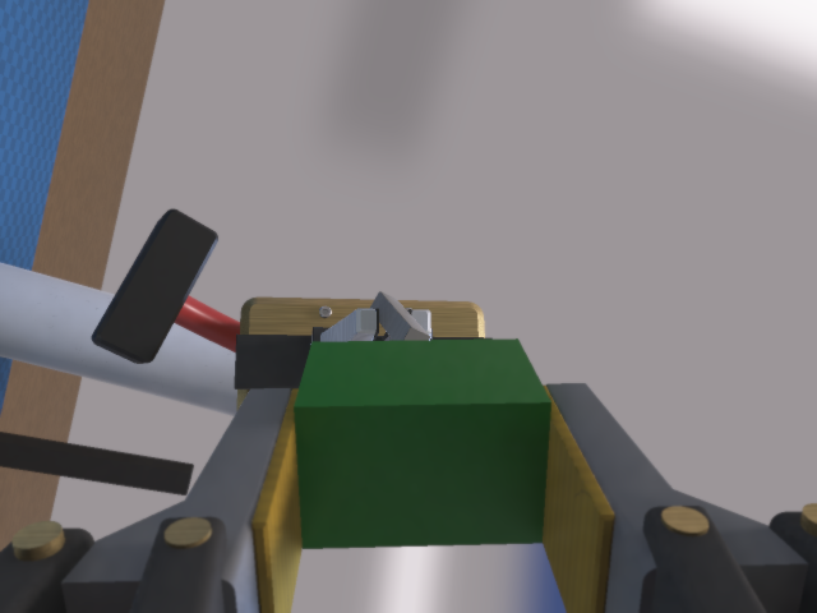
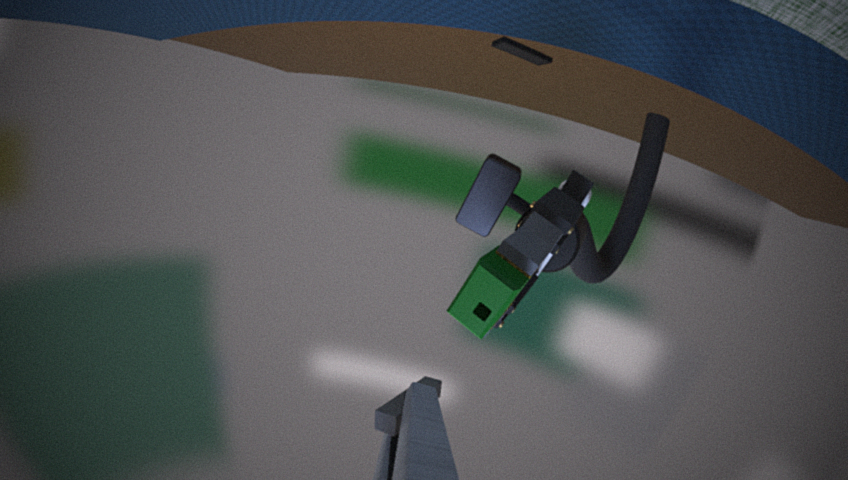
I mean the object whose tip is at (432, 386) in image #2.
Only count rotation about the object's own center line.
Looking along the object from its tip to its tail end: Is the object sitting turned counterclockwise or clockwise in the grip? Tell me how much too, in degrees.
clockwise, 27°
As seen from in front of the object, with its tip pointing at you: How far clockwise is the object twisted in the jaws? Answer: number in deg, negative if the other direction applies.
27
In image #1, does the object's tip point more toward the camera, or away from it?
toward
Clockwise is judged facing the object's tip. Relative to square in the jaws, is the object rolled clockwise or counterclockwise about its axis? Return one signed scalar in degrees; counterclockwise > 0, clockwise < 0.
-27
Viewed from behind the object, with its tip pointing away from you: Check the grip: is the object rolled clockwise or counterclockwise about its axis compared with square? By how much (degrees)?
counterclockwise, 27°
